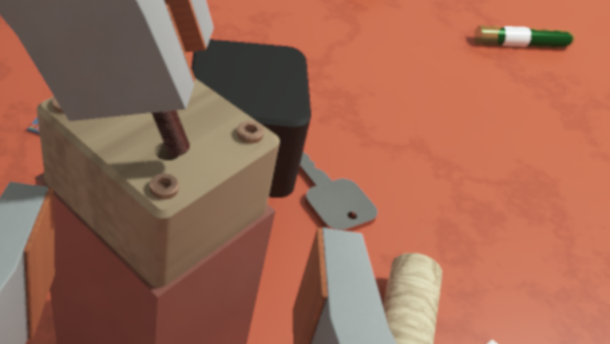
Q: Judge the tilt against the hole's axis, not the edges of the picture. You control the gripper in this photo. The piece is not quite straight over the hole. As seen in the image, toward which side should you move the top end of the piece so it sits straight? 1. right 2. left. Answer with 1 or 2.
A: 1

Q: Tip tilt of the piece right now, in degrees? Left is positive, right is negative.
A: -20°

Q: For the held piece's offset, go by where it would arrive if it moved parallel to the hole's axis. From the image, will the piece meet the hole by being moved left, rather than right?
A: Yes

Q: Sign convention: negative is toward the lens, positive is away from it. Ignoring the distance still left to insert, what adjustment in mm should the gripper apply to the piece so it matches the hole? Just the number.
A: 3.8
